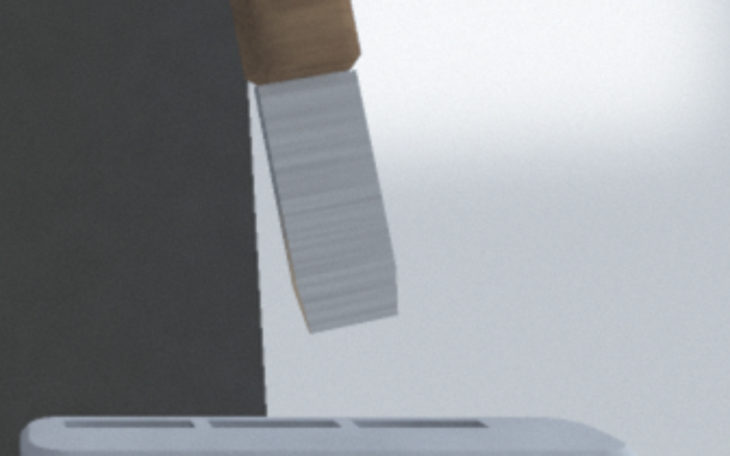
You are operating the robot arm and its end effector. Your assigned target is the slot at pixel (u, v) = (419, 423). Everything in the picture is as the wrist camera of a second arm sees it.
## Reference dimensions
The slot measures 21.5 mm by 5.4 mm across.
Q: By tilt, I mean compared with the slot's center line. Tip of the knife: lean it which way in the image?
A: Left
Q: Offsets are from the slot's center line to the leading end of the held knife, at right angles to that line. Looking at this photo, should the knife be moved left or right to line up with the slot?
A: It should be moved right.
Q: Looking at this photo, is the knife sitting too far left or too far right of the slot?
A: It's sitting too far left.
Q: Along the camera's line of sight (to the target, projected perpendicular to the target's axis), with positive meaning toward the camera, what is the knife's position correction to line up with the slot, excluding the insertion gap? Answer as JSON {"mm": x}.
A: {"mm": -3.8}
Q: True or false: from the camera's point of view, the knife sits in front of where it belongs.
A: True
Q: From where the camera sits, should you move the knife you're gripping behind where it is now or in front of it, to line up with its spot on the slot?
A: Behind
